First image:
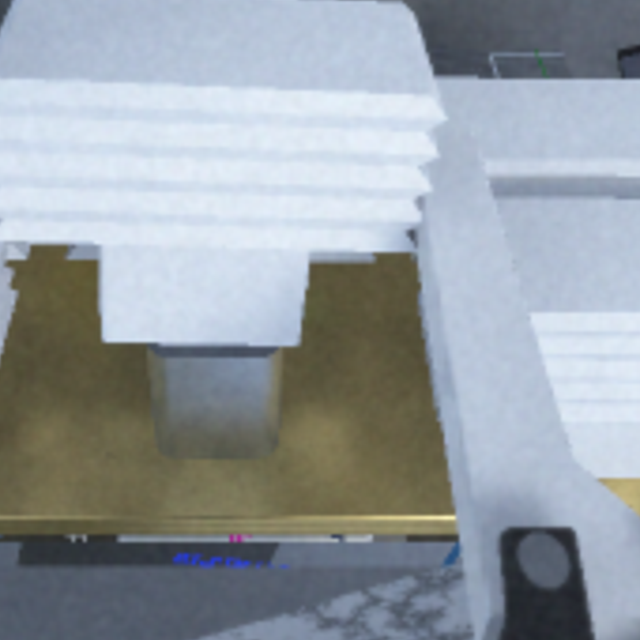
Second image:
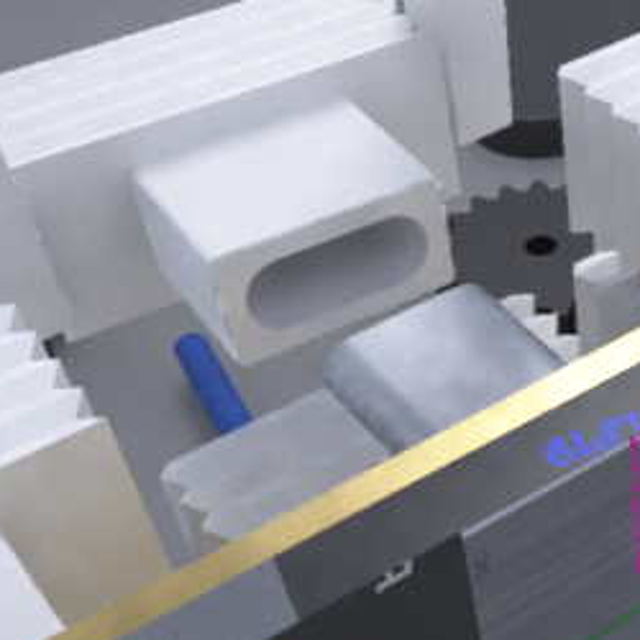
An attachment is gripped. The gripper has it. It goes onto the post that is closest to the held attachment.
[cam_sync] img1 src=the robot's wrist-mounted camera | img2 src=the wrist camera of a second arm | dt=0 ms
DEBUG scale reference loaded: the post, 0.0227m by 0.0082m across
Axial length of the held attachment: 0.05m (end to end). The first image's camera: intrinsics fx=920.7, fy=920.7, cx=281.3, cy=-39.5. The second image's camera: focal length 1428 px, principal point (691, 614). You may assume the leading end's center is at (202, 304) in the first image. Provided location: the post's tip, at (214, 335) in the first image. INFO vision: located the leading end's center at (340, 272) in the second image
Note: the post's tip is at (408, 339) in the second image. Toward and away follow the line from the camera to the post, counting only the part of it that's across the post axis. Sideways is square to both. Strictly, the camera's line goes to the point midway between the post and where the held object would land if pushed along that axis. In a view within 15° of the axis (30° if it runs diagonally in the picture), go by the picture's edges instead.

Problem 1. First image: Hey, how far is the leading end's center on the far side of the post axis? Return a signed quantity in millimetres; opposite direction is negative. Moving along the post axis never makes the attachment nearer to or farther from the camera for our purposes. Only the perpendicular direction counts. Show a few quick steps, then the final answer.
The first image: leading end at (202, 304), post at (214, 335)
The second image: leading end at (340, 272), post at (408, 339)
Let g be the gap along the axis, d the offset away from the first image's camera, and s the offset to the right in the first image
s ≈ -1.8 mm
In the first image it looks 4.6 mm out along the axis: 0.59 g + 0.81 d + 0.01 s = 4.6
In the second image it looks 11.1 mm out along the axis: 0.72 g - 0.59 d - 0.37 s = 11.1
Solving: g = 12.0 mm, d = -3.0 mm
So: -3.0

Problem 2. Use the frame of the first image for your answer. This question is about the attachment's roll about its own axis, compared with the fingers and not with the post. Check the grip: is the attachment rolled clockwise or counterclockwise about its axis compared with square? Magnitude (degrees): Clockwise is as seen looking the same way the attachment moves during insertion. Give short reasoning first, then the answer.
Across its leading end, its midline runs from (106, 302) to (297, 307)
Square in the fingers, that would run from (107, 299) to (297, 309)
So it's rolled about 2° counterclockwise
So: 2 degrees counterclockwise

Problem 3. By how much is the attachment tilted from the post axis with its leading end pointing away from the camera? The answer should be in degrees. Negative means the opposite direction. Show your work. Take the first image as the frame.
Leading end at (202, 304)
30 mm back along its center line: (210, 155)
If it were straight, that would be at (197, 164)
The difference has a component of 8.7 px farther from the camera
At about 5.06 px/mm, that's 8.7 / 5.06 = 1.7 mm
Its tail end leans asin(1.7 / 30) = 3° that way, so its leading end points closer to the camera
So: -3
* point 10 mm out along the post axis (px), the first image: (213, 296)
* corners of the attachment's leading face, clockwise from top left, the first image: (113, 264), (294, 269), (299, 347), (100, 343)
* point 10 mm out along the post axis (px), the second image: (364, 297)
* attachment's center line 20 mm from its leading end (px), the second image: (269, 200)
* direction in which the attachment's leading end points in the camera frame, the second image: [0.59, 0.59, -0.55]
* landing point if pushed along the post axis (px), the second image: (393, 324)
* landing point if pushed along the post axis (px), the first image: (204, 352)

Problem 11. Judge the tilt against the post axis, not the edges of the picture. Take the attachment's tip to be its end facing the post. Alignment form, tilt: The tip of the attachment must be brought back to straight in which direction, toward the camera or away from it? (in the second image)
The tip must be brought back 5° away from the camera.
